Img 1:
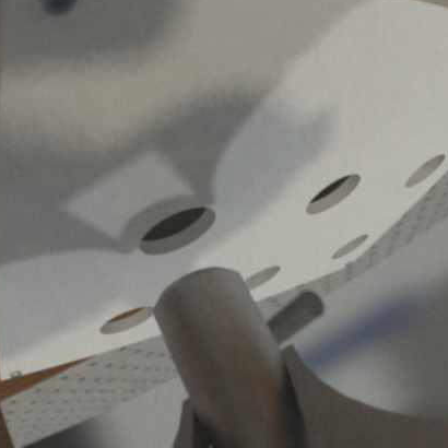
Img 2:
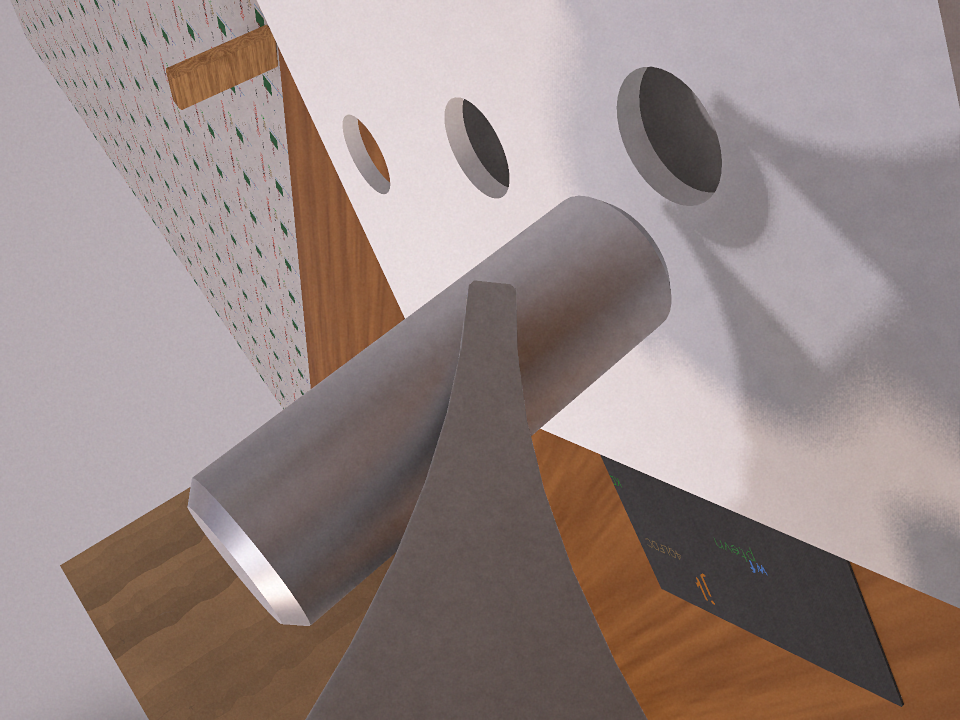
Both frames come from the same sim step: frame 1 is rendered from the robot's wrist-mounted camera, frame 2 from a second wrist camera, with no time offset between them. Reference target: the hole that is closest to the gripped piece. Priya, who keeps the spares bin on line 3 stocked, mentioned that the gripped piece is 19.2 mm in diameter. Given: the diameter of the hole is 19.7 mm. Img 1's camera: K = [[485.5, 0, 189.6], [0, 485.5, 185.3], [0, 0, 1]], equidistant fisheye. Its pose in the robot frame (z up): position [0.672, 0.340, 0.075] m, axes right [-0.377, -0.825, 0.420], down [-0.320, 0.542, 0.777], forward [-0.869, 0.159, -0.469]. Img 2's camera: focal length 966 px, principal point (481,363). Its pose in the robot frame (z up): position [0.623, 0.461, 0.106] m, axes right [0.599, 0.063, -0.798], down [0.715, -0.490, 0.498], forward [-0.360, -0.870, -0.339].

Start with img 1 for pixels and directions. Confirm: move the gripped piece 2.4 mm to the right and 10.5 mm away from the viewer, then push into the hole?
Not yet. Swing the gripped piece's rear end 6 degrees away from the viewer, pivoting on its tip. Then make that move, and slide it straight in.
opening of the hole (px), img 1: (178,232)
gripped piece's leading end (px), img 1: (194,288)
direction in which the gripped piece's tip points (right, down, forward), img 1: [-0.39, -0.73, 0.56]
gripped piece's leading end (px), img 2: (621,255)
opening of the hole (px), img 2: (666,138)
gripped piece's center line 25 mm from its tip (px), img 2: (472,374)
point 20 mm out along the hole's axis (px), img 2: (549,205)
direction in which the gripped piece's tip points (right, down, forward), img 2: [0.73, -0.58, 0.37]
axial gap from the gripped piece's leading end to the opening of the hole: 17.3 mm
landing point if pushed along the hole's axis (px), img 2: (721,193)
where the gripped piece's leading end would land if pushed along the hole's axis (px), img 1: (160,219)

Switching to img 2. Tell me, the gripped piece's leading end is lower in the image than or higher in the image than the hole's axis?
lower

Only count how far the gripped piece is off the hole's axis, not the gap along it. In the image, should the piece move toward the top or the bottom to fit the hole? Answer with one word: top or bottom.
top

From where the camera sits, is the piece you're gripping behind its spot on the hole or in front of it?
In front
